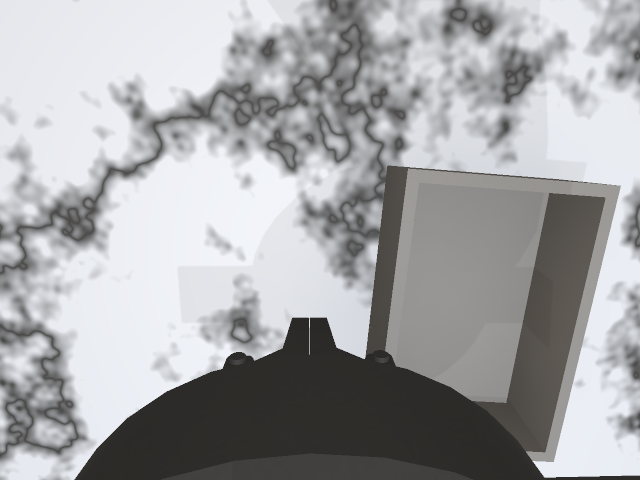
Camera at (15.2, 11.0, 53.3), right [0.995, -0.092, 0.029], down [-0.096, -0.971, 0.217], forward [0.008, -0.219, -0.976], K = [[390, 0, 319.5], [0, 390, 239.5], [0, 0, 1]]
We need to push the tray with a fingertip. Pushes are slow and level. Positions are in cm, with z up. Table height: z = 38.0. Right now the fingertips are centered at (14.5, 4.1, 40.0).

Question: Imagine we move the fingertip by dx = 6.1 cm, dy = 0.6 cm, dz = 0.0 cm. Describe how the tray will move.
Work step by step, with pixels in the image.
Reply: The push goes from (309, 343) to (472, 313).
In the image, it goes mostly right.
The center of mass is at (464, 306). Projected to the push's height, it's at (472, 314).
The push's line passes through the center of mass.
Pushing right, through the center of mass, slides it with almost no turn.
Answer: It slides along with almost no turn.

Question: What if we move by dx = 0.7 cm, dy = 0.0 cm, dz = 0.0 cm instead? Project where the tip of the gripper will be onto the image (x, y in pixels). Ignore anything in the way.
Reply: (328, 341)

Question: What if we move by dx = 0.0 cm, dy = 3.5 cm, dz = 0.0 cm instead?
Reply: (299, 253)
